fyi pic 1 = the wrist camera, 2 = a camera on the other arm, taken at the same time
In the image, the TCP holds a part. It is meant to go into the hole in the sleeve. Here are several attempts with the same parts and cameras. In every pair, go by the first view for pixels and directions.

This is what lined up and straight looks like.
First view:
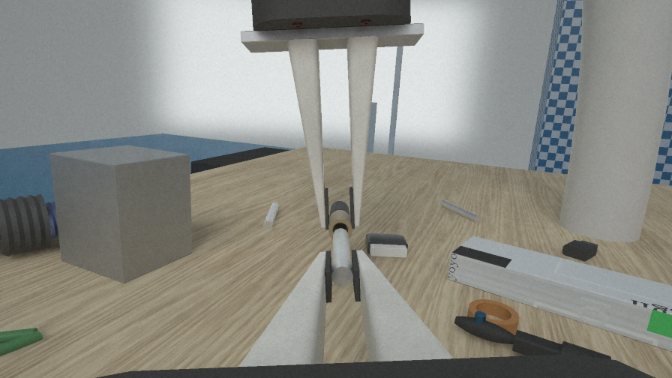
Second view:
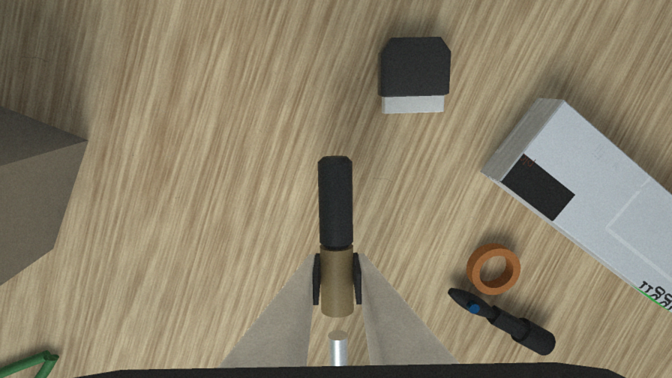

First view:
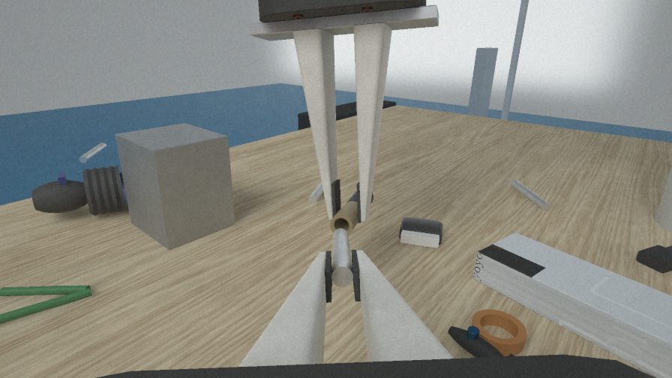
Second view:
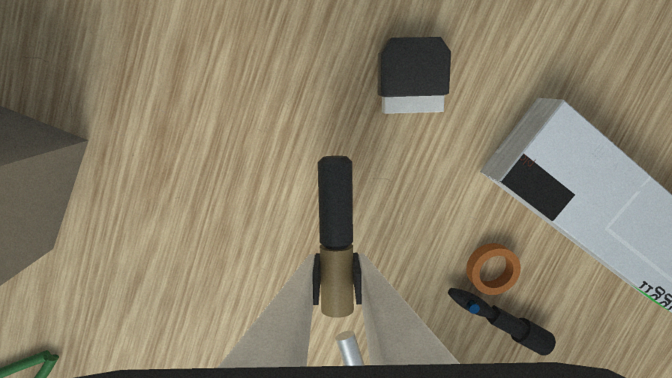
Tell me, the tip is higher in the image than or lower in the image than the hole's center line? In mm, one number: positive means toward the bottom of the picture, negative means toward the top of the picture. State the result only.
1.0

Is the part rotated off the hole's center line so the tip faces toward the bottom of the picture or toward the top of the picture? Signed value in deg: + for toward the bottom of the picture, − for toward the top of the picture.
7
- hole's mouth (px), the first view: (341, 225)
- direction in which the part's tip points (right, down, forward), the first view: [0.00, -0.14, 0.99]
